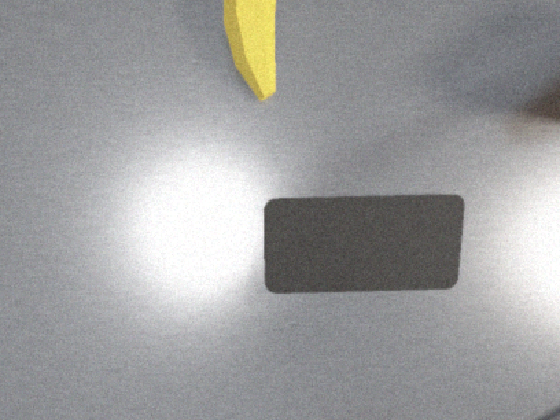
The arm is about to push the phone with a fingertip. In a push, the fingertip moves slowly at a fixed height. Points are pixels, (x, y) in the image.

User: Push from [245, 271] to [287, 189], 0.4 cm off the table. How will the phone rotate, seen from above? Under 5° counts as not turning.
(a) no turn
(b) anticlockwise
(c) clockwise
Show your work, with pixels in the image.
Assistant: In the image, it goes mostly up.
The center of mass is at [361, 244].
The push's line passes left of the center of mass.
Pushing up, left of the center of mass, turns it clockwise.
Answer: c
